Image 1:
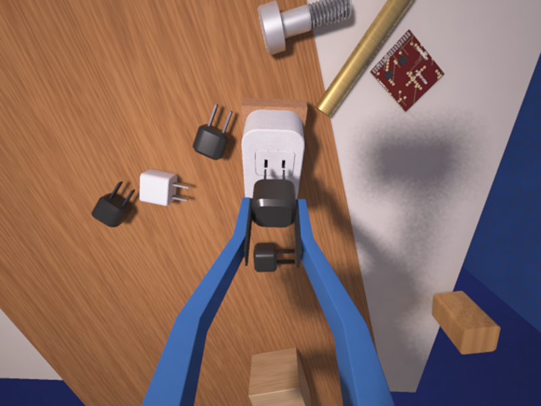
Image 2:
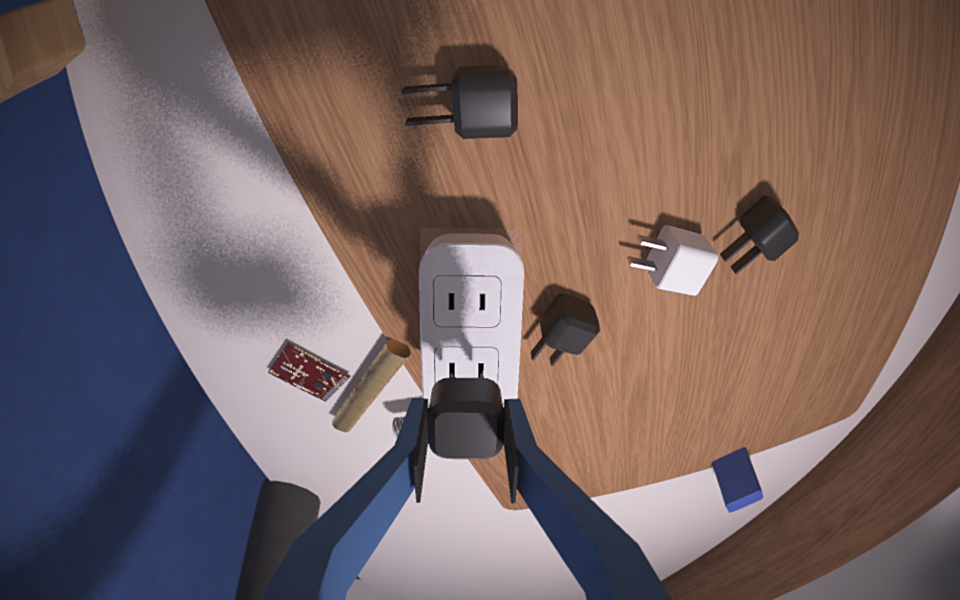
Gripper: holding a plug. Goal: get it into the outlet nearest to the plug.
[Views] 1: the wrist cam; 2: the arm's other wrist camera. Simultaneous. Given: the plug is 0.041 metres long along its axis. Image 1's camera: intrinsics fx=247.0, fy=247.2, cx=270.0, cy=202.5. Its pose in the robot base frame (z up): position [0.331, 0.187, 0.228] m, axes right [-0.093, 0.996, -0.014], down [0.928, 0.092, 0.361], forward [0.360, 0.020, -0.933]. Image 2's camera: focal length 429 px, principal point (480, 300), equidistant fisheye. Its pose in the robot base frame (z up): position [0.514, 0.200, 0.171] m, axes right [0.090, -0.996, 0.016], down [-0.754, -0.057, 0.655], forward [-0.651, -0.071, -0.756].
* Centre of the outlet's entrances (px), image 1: (274, 163)
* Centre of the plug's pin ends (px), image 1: (274, 172)
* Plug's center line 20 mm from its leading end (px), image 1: (274, 192)
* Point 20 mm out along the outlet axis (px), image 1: (274, 182)
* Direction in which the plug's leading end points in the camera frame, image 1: [0.02, -0.71, 0.70]
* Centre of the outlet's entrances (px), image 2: (466, 370)
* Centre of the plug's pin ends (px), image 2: (466, 379)
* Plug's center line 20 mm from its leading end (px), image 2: (466, 403)
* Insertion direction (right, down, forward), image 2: [-0.03, -0.29, 0.96]
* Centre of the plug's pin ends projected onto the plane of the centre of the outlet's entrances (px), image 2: (466, 369)
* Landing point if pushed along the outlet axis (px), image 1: (274, 164)
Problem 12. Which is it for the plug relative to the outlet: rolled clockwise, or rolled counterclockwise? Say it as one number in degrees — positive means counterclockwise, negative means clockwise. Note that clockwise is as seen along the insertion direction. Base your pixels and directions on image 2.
0.0
